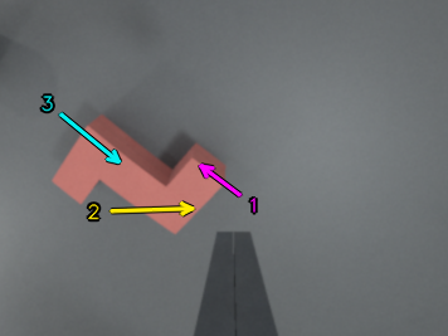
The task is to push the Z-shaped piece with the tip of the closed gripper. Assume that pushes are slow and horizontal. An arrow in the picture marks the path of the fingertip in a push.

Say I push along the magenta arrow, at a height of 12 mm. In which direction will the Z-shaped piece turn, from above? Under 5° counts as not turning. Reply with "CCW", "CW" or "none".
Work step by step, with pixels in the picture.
The push goes from [239, 194] to [201, 166].
In the picture, it goes mostly left.
The center of mass is at [136, 174].
The push's line passes above the center of mass.
Pushing left, above the center of mass, turns it counterclockwise.
Answer: CCW
